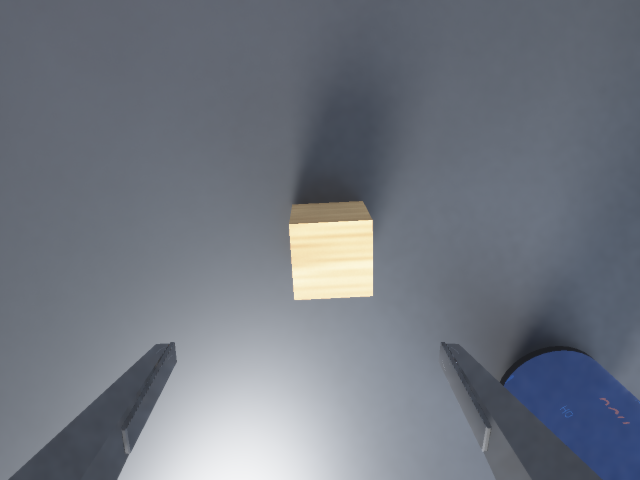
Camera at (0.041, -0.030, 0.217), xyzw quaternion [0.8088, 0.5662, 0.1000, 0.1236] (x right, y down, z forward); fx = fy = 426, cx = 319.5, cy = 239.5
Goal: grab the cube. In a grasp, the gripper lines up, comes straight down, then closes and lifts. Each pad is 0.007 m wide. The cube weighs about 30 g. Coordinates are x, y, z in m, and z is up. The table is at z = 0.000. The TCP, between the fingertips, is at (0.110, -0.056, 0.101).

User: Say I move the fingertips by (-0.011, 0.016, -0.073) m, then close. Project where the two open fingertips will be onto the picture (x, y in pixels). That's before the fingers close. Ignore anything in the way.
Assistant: (243, 232) and (420, 233)

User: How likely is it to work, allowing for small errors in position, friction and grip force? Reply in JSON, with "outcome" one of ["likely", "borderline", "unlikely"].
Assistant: {"outcome": "likely"}
